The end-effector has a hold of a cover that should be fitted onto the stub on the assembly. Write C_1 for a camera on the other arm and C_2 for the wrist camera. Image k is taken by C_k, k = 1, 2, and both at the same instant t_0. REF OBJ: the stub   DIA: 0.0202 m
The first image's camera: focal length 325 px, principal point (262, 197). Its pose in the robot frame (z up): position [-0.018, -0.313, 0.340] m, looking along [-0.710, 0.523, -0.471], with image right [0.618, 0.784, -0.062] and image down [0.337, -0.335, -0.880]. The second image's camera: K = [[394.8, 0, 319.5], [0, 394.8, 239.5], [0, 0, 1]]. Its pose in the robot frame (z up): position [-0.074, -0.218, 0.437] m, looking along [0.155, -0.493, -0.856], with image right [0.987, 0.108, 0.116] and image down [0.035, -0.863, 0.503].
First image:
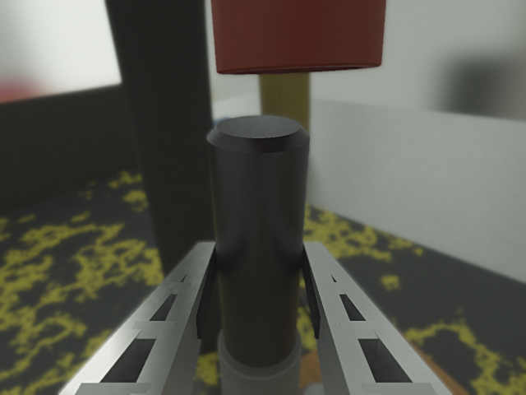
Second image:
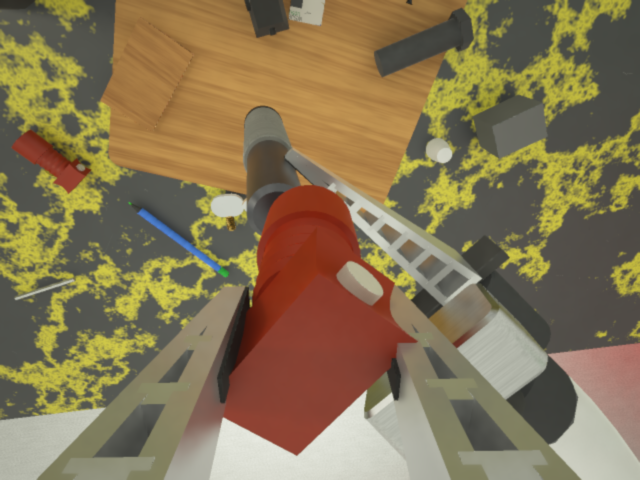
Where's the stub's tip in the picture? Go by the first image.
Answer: (258, 125)
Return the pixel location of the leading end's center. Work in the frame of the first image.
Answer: (296, 71)
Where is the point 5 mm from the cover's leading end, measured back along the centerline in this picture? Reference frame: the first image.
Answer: (296, 36)
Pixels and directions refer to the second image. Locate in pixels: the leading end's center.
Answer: (309, 226)
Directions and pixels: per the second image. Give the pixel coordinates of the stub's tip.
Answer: (278, 215)
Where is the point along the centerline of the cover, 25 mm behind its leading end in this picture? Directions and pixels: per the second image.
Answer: (308, 263)
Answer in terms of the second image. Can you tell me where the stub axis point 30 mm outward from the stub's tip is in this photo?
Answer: (285, 262)
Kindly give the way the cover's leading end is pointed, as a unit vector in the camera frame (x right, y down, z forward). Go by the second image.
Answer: [-0.02, -0.39, 0.92]
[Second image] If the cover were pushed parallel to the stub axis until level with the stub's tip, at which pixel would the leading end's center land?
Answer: (305, 212)
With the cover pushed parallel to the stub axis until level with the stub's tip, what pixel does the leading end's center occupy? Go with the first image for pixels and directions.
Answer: (294, 134)
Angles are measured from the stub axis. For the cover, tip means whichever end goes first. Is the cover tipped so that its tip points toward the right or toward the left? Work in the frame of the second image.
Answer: Its tip points toward the right.
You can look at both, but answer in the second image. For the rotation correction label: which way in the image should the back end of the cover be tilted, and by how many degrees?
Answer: Right, 7°
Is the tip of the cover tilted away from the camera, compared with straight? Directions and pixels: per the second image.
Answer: Yes
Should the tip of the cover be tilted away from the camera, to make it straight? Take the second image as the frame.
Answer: No
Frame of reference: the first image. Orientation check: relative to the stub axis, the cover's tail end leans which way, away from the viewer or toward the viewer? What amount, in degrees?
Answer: 9° away
